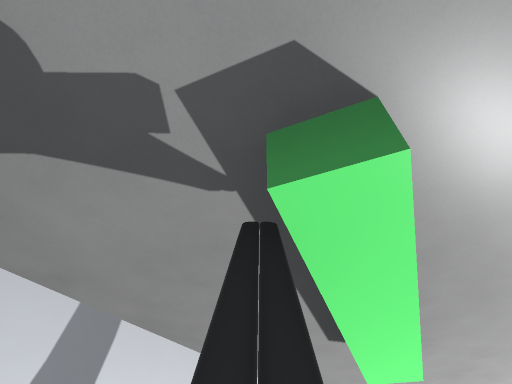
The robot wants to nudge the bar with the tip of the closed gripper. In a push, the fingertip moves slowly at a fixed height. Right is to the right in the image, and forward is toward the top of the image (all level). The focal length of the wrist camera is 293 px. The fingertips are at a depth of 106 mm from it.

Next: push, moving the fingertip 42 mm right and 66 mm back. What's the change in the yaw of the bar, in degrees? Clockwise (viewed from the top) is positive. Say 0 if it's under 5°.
0

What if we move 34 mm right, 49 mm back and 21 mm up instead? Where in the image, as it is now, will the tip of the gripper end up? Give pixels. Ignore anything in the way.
(338, 340)

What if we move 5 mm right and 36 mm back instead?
(271, 278)

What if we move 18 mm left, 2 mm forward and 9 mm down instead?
(212, 203)

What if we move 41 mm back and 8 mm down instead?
(259, 268)
